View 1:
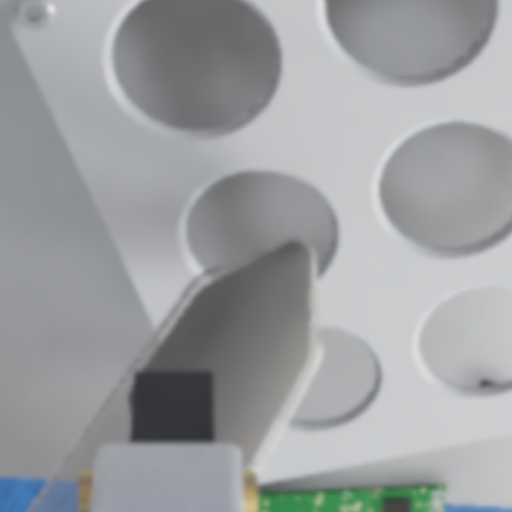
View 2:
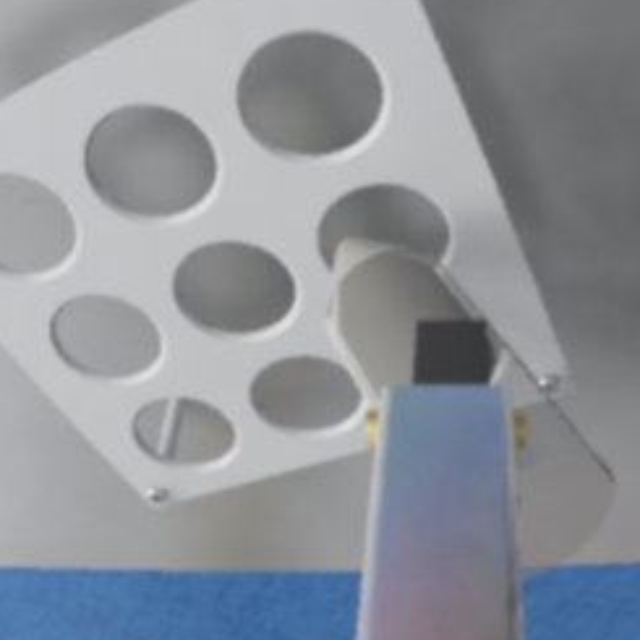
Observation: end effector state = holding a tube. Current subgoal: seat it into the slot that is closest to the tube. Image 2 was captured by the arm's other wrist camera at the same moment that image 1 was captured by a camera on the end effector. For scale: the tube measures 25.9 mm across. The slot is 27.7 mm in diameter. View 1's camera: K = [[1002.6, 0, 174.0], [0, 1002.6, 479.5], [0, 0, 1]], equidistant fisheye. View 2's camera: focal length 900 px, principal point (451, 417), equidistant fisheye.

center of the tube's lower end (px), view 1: (299, 251)
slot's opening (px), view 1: (259, 236)
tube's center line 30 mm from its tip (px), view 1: (234, 354)
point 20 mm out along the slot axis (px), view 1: (259, 300)
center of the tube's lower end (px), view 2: (351, 250)
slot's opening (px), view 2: (386, 241)
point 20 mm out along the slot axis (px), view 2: (384, 300)
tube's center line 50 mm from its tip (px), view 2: (447, 388)
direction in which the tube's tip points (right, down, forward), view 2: [-0.41, -0.61, 0.68]
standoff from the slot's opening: 3.5 mm
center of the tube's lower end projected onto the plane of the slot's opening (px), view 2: (351, 240)
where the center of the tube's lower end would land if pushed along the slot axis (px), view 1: (298, 240)
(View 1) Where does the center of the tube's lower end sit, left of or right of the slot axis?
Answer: right
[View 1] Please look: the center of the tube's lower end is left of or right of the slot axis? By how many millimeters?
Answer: right, 7.3 mm
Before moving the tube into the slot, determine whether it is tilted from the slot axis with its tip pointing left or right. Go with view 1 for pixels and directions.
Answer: right
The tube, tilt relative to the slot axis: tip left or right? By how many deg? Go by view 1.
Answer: right, 22°
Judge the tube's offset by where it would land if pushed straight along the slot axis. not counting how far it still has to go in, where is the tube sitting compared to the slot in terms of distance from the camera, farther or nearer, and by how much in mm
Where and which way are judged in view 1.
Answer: farther, 1.1 mm
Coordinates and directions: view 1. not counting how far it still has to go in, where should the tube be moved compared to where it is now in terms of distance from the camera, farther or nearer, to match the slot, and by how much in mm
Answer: nearer, 1.1 mm
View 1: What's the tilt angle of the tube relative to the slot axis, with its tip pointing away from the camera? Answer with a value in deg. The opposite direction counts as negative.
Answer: -3
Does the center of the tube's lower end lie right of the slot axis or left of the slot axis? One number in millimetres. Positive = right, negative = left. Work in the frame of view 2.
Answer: -7.4
